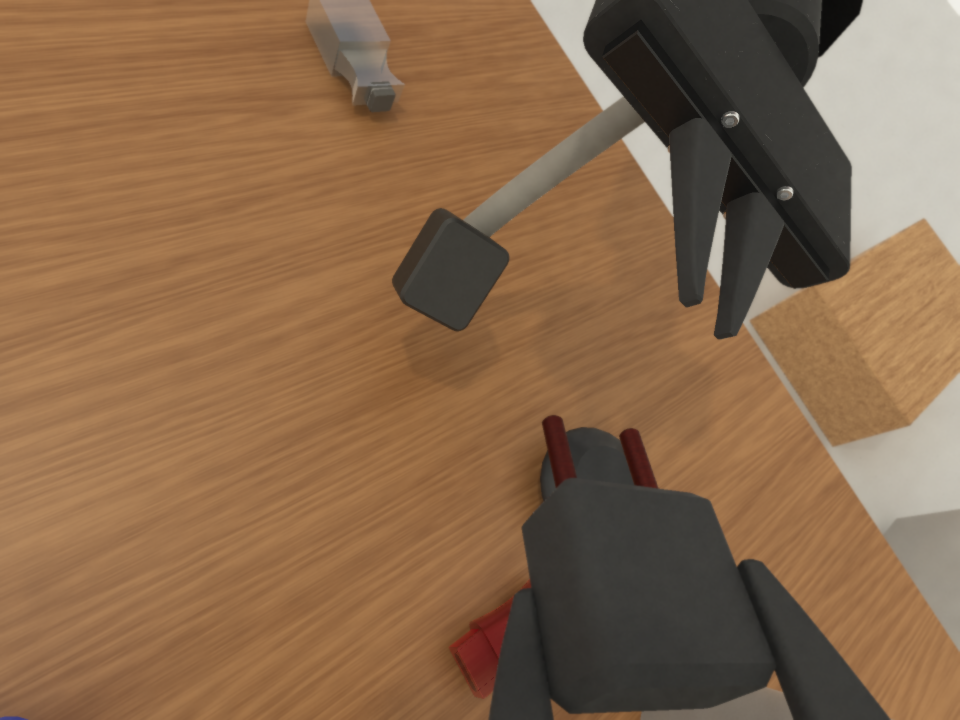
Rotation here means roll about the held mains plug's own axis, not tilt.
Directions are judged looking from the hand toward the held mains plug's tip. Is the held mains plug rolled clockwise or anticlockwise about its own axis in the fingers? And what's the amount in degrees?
Clockwise, 26.6°
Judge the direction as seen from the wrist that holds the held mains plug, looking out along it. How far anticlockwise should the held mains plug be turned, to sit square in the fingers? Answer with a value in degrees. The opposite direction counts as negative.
26.6
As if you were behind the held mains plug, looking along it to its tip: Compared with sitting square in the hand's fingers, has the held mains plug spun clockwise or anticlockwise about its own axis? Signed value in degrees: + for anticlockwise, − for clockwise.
-26.6
